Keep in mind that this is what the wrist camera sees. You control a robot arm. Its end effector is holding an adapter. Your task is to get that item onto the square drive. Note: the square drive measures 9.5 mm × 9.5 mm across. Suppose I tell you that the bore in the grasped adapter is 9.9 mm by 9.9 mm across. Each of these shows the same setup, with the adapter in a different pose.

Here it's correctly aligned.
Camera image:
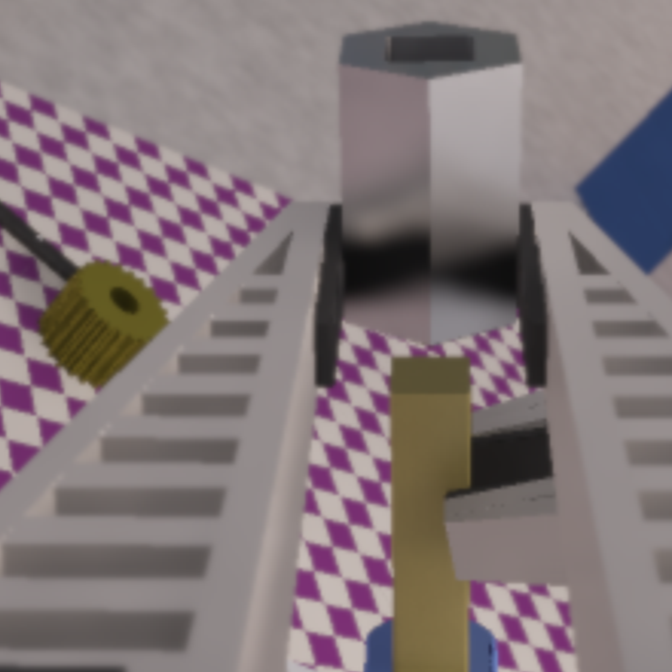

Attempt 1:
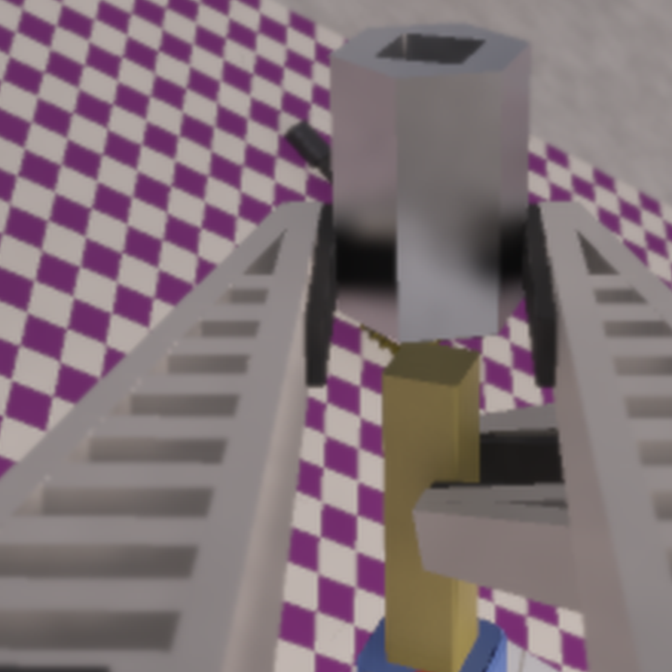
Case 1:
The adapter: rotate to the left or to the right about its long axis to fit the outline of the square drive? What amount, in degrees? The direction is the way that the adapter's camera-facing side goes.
0.0 deg
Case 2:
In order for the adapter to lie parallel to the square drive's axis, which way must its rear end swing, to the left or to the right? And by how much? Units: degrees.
0.0 deg
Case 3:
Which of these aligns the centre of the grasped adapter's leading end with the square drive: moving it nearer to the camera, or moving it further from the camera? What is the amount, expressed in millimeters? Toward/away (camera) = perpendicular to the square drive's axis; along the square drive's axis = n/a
0 mm
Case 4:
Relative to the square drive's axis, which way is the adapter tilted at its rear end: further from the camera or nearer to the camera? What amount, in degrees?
0.0 deg

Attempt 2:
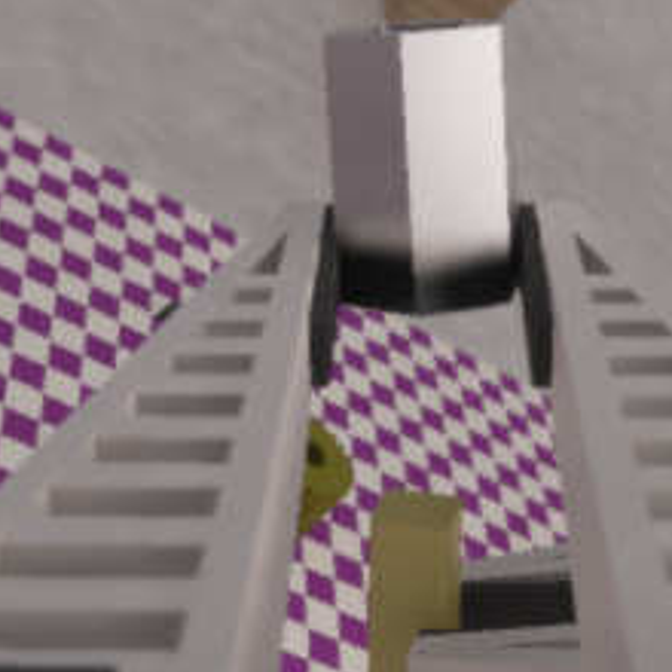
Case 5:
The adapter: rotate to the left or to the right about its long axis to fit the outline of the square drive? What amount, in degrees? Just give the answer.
3.9 deg left
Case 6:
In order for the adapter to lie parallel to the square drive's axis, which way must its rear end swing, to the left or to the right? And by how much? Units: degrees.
4.6 deg right
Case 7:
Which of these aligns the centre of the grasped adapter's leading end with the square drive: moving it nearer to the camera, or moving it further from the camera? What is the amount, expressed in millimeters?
1 mm nearer
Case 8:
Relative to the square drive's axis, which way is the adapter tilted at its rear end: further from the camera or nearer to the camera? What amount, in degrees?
4.8 deg further

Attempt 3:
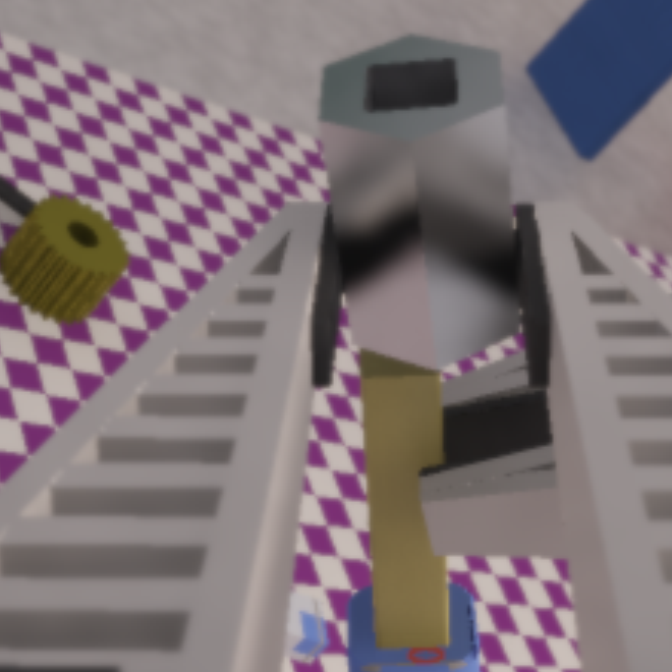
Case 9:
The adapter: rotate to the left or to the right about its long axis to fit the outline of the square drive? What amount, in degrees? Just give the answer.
2.5 deg right
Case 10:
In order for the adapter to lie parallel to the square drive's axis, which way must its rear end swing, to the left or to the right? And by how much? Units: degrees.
3.5 deg right
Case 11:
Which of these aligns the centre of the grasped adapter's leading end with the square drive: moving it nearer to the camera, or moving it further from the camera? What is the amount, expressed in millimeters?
0 mm
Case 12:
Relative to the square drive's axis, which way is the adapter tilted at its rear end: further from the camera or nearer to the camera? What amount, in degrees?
8.5 deg nearer
